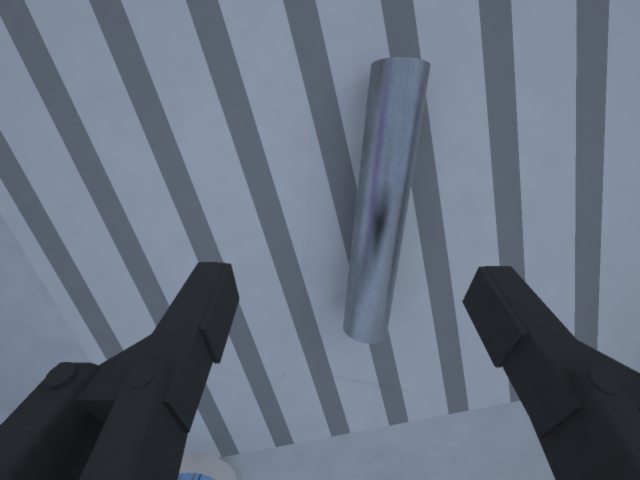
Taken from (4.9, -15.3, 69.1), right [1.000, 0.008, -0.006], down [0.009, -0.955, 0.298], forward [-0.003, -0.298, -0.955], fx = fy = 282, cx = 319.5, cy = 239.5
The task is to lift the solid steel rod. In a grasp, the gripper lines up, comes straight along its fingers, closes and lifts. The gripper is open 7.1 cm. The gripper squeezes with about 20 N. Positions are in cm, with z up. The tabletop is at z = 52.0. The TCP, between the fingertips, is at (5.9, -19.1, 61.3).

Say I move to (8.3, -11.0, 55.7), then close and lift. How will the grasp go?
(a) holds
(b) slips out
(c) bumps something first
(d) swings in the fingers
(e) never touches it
e

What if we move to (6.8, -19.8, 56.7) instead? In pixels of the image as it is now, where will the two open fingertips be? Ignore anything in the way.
(284, 253) and (436, 255)

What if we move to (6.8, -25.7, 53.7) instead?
(292, 323) and (405, 324)

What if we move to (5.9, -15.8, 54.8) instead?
(269, 161) and (414, 163)

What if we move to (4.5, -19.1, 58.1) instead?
(224, 247) and (397, 249)

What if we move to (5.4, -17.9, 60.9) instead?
(220, 240) and (454, 243)

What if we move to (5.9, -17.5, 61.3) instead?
(231, 231) and (478, 234)

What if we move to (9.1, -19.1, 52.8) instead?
(330, 219) and (451, 220)

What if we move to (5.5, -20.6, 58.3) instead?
(249, 283) and (418, 286)
